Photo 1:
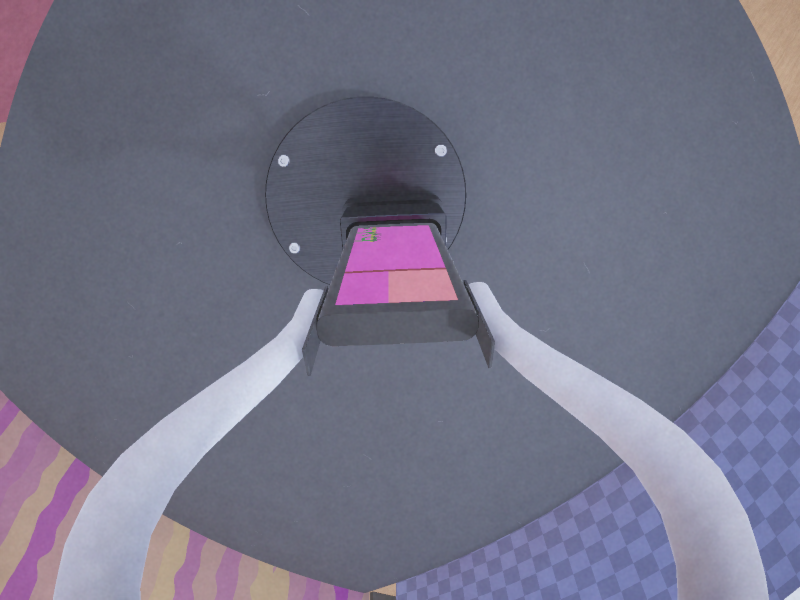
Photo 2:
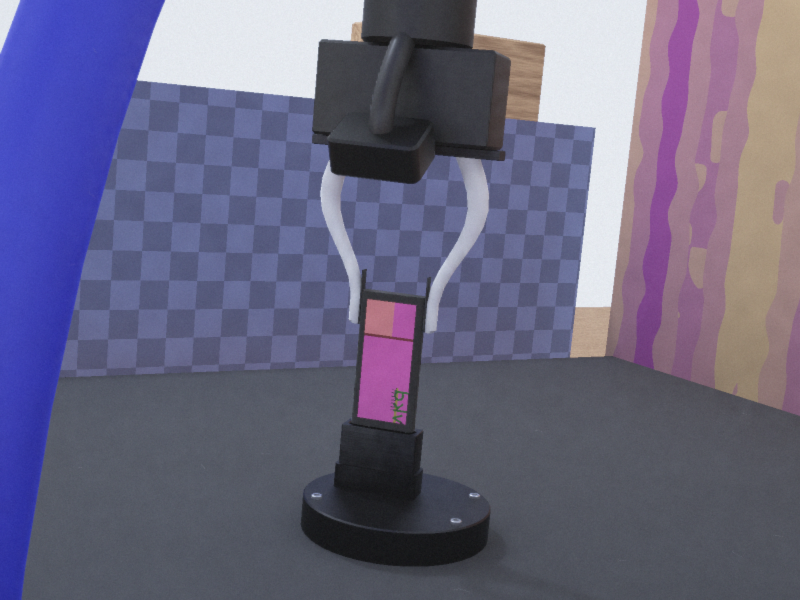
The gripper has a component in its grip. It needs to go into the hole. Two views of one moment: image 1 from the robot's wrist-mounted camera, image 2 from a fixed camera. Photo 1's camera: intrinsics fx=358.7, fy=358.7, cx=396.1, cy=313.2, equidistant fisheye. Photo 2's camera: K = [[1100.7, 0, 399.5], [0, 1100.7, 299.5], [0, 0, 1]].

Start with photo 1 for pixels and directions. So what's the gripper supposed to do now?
It's lined up and straight, so slide it straight in.
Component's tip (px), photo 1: (393, 233)
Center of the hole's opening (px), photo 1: (393, 233)
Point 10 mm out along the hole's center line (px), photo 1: (393, 239)
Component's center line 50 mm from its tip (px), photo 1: (395, 274)
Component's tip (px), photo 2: (382, 426)
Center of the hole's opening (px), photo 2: (382, 426)
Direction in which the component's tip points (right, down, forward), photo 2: [-0.09, 0.99, 0.15]
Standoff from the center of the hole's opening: 0.1 mm
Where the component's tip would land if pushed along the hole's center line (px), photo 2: (382, 426)
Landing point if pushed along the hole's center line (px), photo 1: (393, 233)
